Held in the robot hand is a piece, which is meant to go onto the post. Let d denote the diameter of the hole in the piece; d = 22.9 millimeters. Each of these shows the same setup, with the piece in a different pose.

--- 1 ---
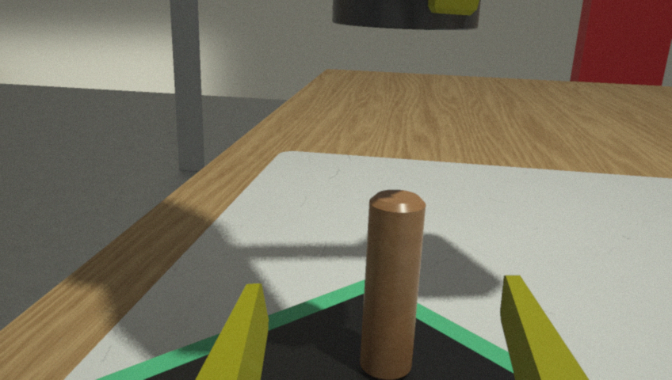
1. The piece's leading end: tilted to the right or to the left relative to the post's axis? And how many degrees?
0°
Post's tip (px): (397, 196)
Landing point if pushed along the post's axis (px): (392, 194)
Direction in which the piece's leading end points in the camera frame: [-0.03, 0.94, 0.33]

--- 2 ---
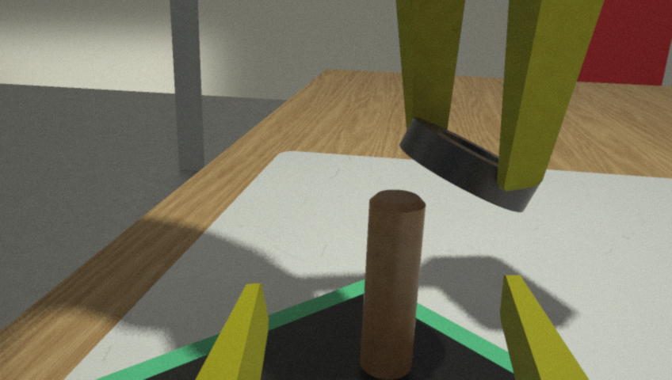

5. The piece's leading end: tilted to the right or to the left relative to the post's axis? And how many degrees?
Left, 23°
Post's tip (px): (397, 196)
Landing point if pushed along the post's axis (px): (457, 204)
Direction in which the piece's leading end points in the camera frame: [-0.44, 0.86, 0.25]

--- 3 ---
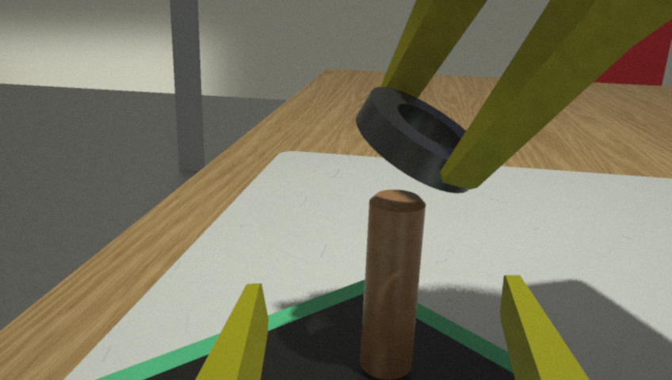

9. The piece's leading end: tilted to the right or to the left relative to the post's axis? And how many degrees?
Left, 27°
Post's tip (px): (397, 196)
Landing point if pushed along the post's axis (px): (410, 194)
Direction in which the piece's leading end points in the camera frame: [-0.47, 0.76, 0.45]

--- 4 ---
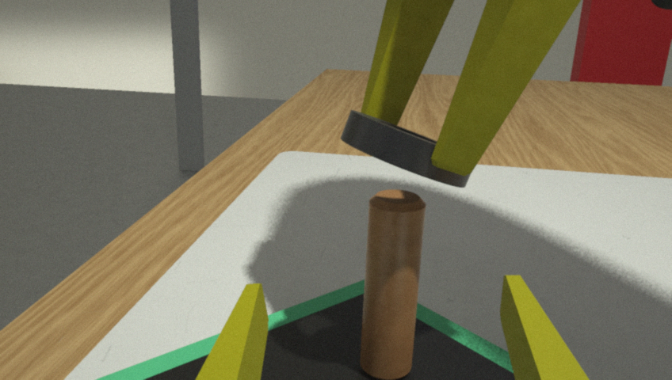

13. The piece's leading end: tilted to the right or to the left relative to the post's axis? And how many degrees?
Left, 18°
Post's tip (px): (397, 196)
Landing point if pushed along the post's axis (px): (399, 193)
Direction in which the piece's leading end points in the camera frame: [-0.35, 0.92, 0.17]

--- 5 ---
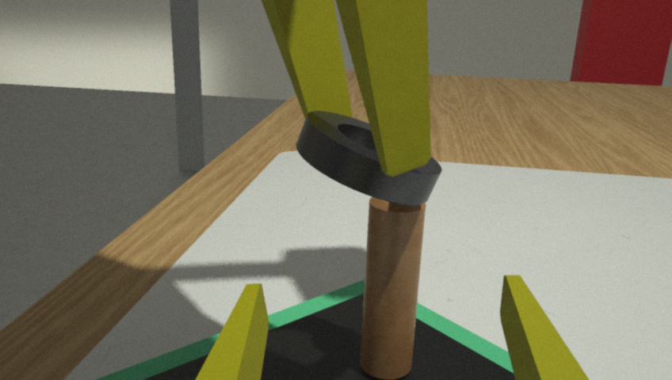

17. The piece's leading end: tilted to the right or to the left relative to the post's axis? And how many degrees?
Left, 20°
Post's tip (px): (397, 196)
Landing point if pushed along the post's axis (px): (360, 205)
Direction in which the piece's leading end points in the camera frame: [-0.37, 0.87, 0.32]

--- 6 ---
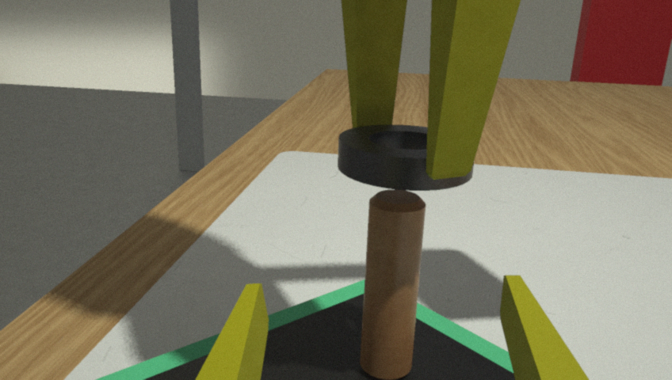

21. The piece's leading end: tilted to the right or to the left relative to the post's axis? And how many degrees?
0°
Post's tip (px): (397, 196)
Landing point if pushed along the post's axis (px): (402, 195)
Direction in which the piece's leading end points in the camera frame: [-0.04, 0.94, 0.33]

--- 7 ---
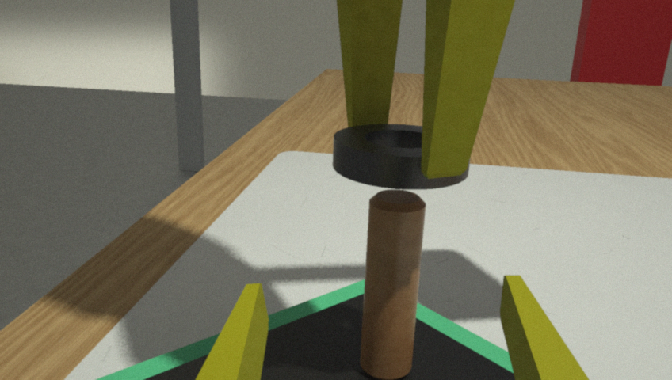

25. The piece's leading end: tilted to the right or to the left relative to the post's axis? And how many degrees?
0°
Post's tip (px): (397, 196)
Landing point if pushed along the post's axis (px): (397, 196)
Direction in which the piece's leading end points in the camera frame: [-0.03, 0.94, 0.33]

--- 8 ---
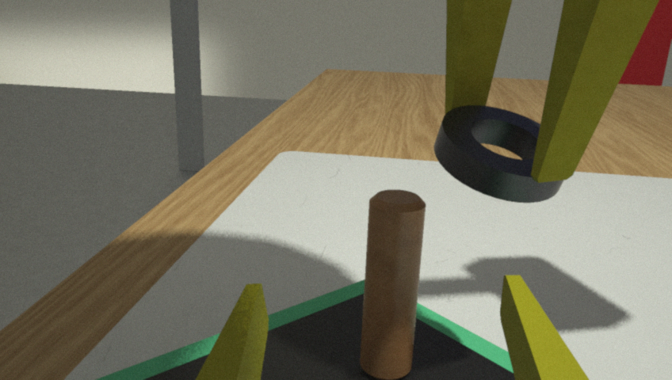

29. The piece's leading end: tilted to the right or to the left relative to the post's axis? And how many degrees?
Left, 12°
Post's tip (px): (397, 196)
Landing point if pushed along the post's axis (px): (492, 191)
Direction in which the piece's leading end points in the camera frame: [-0.18, 0.79, 0.59]
